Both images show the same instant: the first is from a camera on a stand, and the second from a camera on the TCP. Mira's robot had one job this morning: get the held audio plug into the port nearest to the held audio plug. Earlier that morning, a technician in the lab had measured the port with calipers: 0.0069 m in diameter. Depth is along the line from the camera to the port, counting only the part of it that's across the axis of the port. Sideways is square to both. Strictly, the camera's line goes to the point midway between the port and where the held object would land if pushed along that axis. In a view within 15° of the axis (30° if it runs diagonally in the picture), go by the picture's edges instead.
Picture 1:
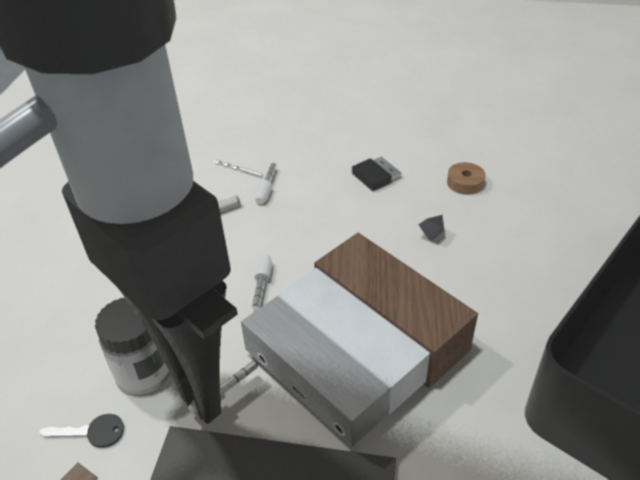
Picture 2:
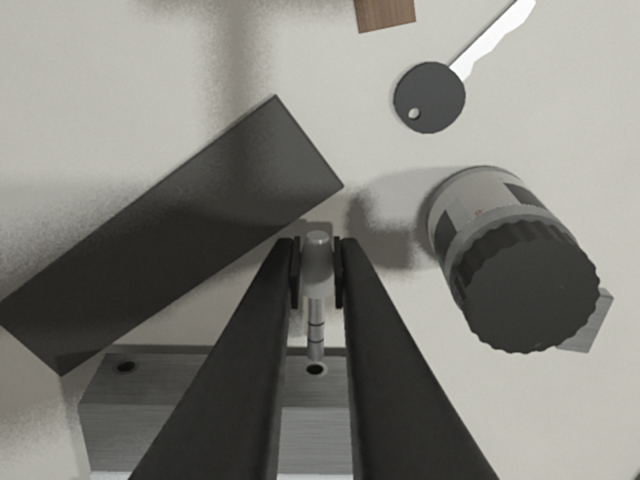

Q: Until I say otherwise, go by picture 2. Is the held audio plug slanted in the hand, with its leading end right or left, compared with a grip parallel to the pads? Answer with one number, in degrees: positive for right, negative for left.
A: -1.1
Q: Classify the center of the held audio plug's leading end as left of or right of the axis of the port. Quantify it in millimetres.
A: 0.0 mm
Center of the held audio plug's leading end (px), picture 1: (255, 363)
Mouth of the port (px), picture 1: (262, 358)
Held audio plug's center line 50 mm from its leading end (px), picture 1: (194, 409)
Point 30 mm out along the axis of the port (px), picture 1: (226, 385)
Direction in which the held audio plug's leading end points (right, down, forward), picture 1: [0.73, -0.49, 0.48]
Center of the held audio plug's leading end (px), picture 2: (315, 357)
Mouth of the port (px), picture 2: (314, 369)
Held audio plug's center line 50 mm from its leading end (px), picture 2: (317, 240)
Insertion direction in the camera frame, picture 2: [-0.02, 0.90, 0.44]
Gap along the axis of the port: 5.7 mm
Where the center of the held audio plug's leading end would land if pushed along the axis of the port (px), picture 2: (314, 369)
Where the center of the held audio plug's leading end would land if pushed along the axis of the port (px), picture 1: (262, 358)
